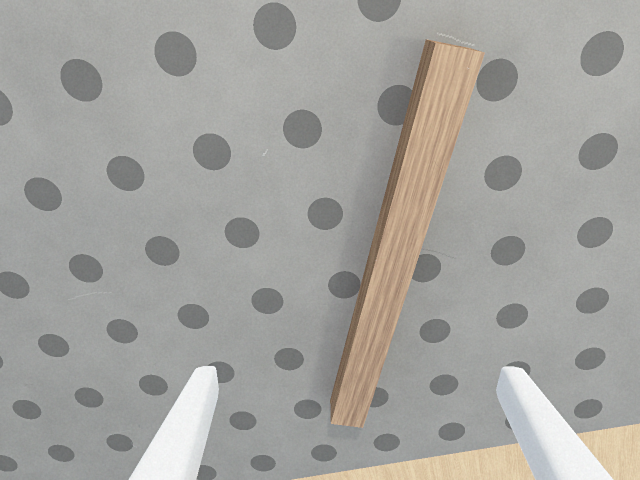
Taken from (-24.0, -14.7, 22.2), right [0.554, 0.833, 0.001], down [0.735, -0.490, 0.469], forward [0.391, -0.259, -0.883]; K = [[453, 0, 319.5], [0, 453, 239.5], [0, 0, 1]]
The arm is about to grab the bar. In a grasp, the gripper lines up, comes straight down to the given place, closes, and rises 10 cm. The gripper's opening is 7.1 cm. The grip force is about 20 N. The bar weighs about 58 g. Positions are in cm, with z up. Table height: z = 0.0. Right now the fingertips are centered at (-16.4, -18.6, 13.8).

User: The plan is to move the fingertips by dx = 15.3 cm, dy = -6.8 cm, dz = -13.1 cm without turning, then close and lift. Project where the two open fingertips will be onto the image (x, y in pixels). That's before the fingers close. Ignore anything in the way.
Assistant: (322, 416) and (427, 416)

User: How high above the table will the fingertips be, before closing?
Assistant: 0.7 cm

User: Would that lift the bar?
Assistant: No.
